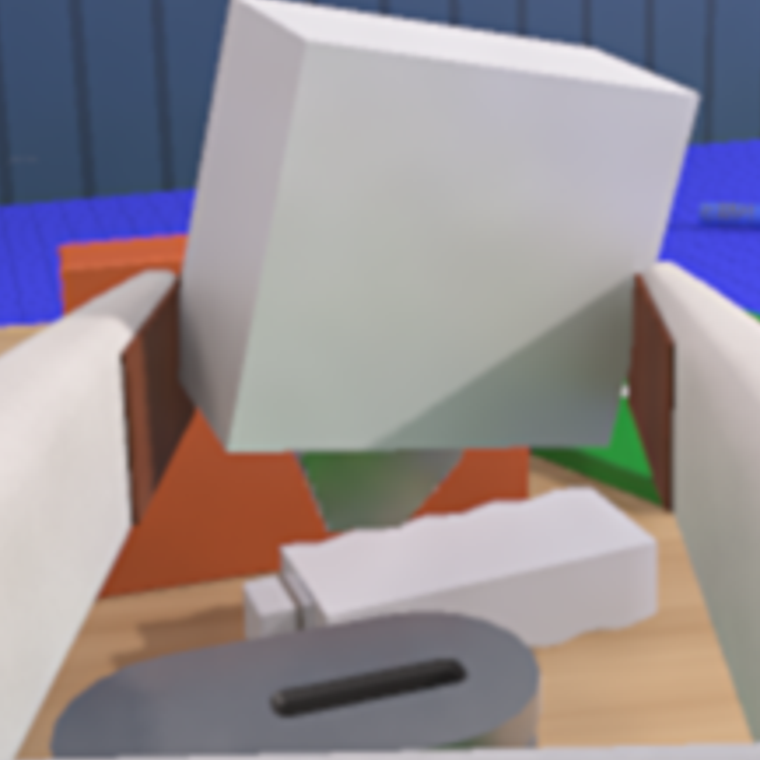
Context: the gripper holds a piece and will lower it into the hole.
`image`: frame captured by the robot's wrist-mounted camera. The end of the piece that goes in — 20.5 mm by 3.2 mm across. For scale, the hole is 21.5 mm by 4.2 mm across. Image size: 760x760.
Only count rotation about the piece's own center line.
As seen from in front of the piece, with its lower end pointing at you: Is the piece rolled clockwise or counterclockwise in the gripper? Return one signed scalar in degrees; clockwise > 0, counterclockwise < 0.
27
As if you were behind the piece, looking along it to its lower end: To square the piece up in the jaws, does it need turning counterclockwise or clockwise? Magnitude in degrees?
clockwise, 27 deg
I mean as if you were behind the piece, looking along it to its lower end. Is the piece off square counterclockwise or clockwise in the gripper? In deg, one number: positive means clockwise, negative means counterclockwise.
-27
